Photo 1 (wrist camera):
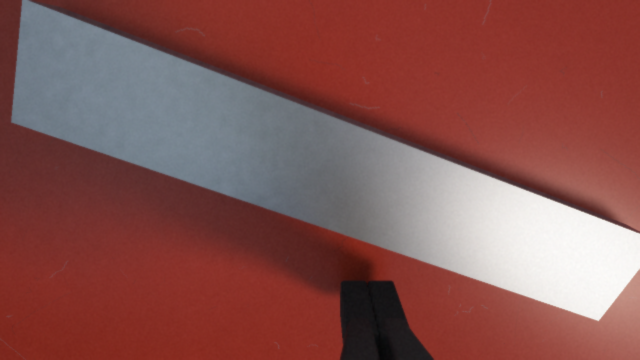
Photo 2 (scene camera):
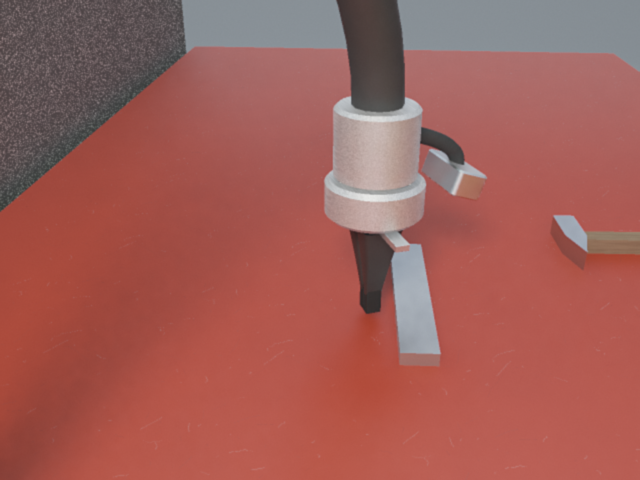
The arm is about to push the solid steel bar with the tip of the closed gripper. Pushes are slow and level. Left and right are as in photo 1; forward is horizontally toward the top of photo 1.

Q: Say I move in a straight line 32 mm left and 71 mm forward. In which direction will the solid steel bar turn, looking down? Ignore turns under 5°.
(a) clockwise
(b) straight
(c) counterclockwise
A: a

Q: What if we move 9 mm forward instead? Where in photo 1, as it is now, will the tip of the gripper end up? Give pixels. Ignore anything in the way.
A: [367, 274]
